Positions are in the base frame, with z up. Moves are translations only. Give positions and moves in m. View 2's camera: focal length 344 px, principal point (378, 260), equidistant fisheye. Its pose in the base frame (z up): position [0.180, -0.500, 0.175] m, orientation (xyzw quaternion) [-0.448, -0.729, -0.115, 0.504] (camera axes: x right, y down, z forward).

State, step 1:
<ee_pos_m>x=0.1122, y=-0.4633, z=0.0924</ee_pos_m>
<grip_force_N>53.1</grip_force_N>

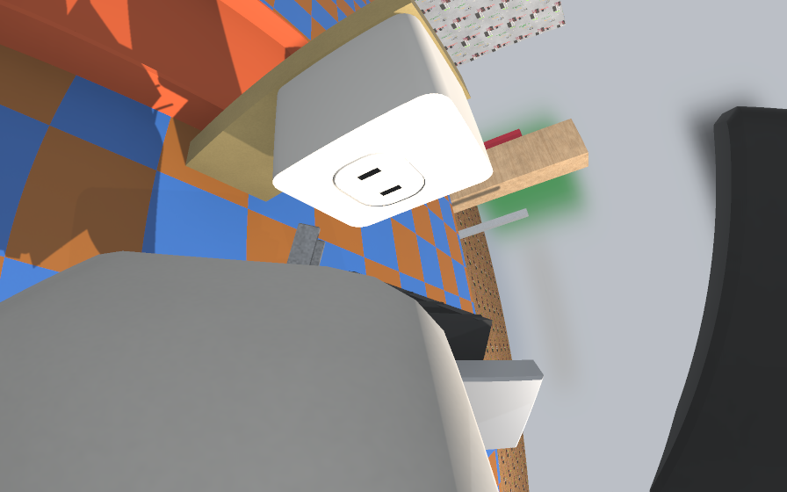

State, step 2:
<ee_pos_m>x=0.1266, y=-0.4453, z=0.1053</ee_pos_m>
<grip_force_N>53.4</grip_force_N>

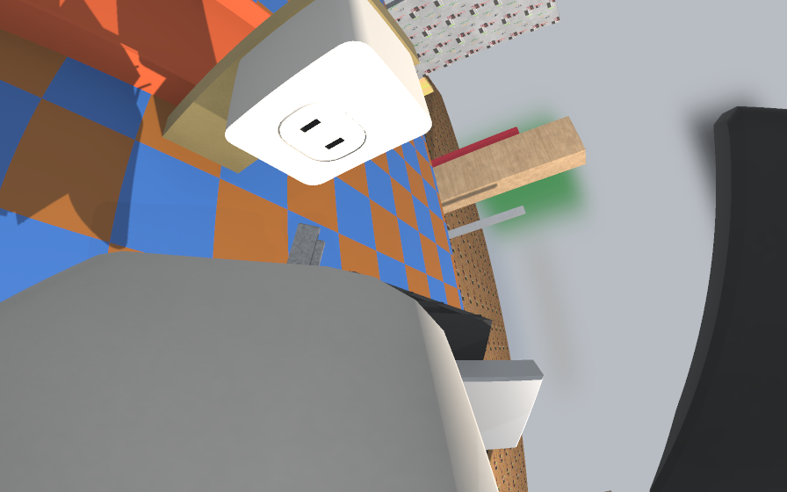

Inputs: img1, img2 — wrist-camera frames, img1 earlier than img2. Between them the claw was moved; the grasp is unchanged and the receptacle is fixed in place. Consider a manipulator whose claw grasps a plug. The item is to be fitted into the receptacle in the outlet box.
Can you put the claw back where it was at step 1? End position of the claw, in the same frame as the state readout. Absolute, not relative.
x=0.1122, y=-0.4633, z=0.0924
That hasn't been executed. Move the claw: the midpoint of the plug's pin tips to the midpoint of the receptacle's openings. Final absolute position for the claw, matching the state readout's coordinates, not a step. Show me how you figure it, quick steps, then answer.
Now at x=0.1266, y=-0.4453, z=0.1053
Move by x=-0.0305, y=-0.0142, z=0.0071
x: 0.1266 - 0.0305 = 0.0961
y: -0.4453 - 0.0142 = -0.4595
z: 0.1053 + 0.0071 = 0.1124
Answer: x=0.0961, y=-0.4595, z=0.1124
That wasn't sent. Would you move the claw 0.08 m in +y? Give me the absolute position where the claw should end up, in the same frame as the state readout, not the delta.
x=0.1266, y=-0.3653, z=0.1053
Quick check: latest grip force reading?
53.4 N
